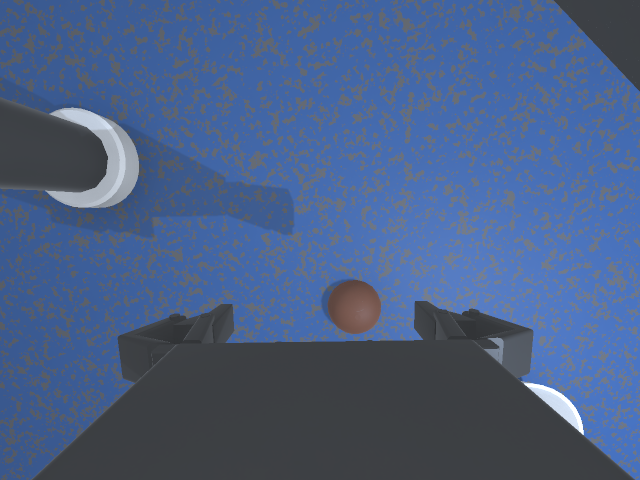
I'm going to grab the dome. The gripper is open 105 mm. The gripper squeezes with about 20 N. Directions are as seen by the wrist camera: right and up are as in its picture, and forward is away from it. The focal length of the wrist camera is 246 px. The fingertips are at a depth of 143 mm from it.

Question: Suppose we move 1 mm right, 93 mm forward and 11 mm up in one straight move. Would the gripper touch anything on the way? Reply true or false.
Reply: false
